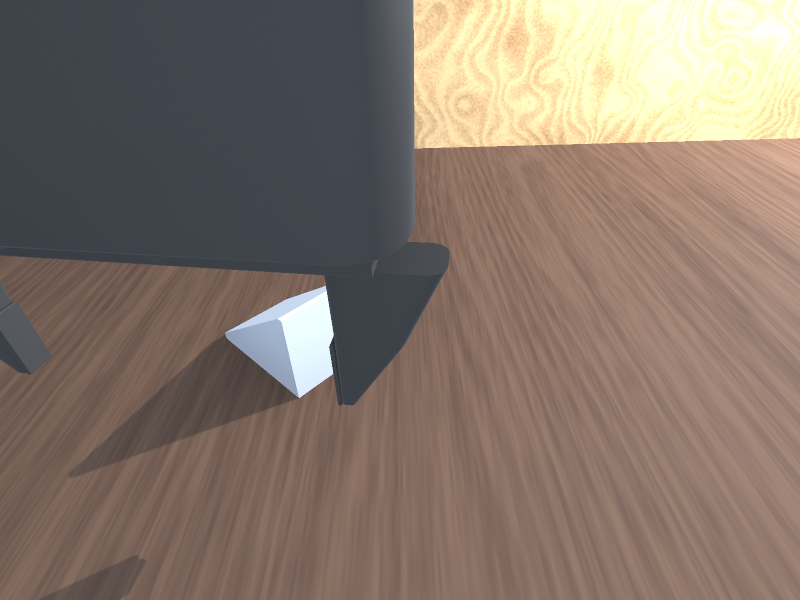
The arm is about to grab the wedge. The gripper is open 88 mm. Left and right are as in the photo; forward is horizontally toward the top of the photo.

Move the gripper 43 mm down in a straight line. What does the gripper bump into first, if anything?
The table
